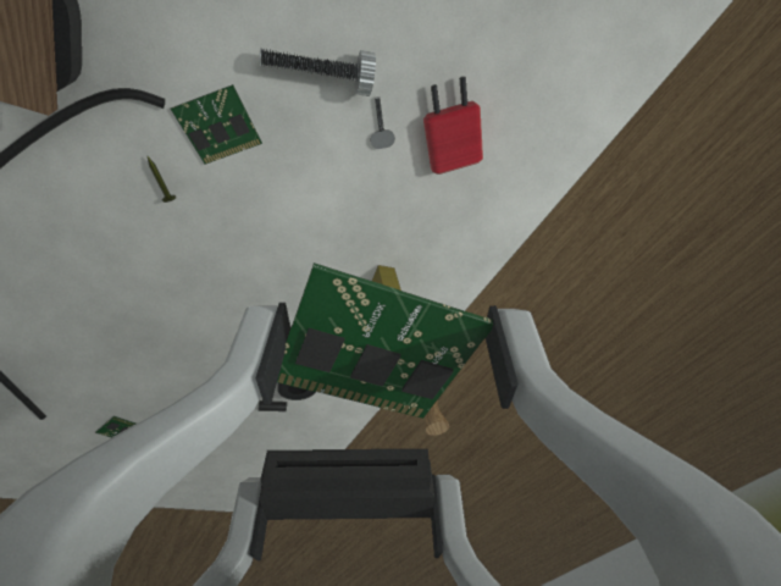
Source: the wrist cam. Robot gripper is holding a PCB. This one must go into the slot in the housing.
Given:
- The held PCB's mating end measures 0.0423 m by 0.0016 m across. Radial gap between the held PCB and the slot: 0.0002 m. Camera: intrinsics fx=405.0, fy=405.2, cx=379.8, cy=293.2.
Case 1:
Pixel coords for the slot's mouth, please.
(346, 463)
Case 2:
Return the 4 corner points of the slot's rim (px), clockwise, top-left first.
(276, 460), (417, 459), (417, 465), (275, 467)
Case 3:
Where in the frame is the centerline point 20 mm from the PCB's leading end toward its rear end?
(378, 350)
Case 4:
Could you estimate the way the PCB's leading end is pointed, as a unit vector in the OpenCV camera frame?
[-0.36, 0.73, 0.58]
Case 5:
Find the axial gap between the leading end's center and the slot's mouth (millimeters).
26.9
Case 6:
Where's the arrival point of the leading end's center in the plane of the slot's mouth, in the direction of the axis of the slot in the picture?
(355, 454)
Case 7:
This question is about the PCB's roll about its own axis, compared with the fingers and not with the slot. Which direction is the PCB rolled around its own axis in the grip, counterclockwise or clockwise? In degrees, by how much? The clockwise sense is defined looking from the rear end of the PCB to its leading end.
1° counterclockwise
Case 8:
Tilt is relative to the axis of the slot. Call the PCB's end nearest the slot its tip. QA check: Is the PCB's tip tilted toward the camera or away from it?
The tip is tilted 4° away from the camera.
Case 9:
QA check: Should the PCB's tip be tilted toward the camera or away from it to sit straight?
The tip should be tilted 4° toward the camera.
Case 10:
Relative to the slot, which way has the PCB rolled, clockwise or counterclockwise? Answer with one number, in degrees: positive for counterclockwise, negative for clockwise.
-1
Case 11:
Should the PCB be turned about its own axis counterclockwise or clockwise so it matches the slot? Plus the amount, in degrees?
1° counterclockwise
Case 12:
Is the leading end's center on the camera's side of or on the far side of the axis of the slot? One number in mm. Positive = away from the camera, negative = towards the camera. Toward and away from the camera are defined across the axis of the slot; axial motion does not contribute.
2.5
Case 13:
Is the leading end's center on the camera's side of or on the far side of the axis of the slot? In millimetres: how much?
2.5 mm to the far side
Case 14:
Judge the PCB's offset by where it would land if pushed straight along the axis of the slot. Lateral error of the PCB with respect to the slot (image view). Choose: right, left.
Right
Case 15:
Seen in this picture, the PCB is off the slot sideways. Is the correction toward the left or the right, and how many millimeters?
Toward the left, 2.7 mm
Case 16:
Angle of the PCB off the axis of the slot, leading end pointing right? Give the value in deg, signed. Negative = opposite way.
-21
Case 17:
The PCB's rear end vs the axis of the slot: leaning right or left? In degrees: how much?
21° right
